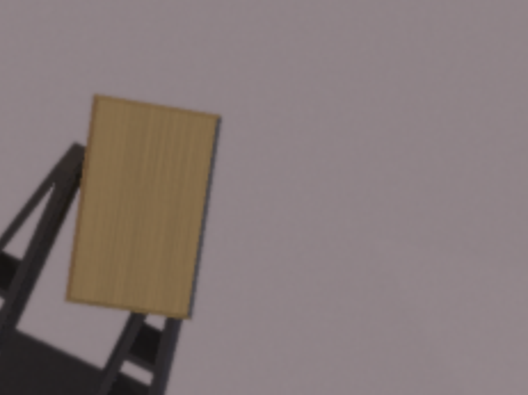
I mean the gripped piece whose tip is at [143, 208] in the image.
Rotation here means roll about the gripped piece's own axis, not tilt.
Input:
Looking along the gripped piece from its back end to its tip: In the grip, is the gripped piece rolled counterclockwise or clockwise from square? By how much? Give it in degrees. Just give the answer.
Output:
clockwise, 18 deg
